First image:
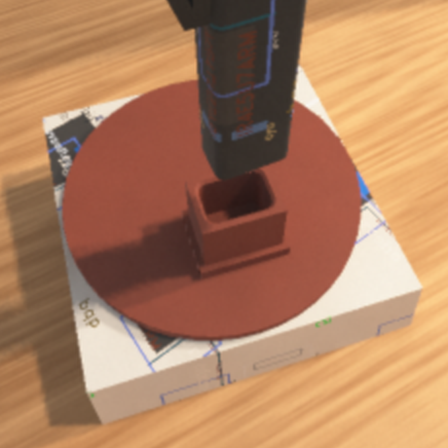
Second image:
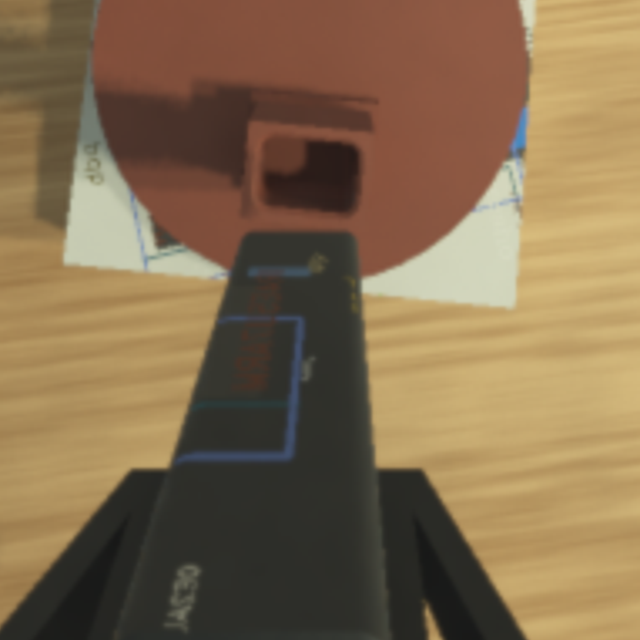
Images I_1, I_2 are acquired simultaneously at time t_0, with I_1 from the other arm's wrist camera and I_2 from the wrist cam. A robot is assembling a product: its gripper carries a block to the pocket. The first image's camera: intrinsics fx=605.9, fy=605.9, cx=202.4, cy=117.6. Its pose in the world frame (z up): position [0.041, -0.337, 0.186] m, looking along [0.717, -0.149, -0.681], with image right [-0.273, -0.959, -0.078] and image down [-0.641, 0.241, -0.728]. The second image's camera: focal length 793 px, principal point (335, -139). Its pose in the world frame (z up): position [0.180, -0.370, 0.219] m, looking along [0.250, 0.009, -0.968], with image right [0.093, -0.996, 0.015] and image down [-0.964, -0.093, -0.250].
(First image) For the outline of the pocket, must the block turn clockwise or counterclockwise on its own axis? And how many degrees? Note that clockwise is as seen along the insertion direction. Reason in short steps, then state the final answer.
Across its tip, its midline runs from (211, 163) to (276, 140)
Matched to the pocket, that would run from (210, 160) to (278, 142)
So it's rolled about 5° counterclockwise
=> Clockwise, 5°
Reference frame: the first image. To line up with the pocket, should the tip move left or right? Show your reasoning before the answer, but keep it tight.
Tip at (244, 151), pocket at (235, 194)
Gap along the axis ≈ 31.8 mm
Pushed straight in, it lands at (242, 212)
Its miss has a component of 8.0 px right
Scale that way ≈ 3.27 px/mm
Offset = 8.0 / 3.27 = 2.4 mm
=> Left
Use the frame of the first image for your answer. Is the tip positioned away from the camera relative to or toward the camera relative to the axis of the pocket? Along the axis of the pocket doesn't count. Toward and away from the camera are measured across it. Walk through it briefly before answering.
The first image: tip at (244, 151), pocket at (235, 194)
The second image: tip at (298, 270), pocket at (307, 175)
Let g be the gap along the axis, d the offset away from the first image's camera, and s the offset to the right in the first image
s ≈ 2.4 mm
In the first image it looks 11.3 mm out along the axis: 0.52 g + 0.85 d - 0.01 s = 11.3
In the second image it looks 15.0 mm out along the axis: 0.27 g - 0.92 d + 0.3 s = 15.0
Solving: g = 31.9 mm, d = -6.2 mm
=> Toward
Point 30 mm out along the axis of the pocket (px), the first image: (235, 136)
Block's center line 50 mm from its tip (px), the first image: (248, 4)
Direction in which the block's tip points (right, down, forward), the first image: [0.04, 0.63, 0.78]
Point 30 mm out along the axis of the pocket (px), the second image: (301, 225)
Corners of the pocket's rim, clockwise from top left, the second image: (261, 135), (360, 145), (354, 216), (254, 206)
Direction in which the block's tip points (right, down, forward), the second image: [0.00, 0.10, 0.99]
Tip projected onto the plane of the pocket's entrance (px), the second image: (305, 208)
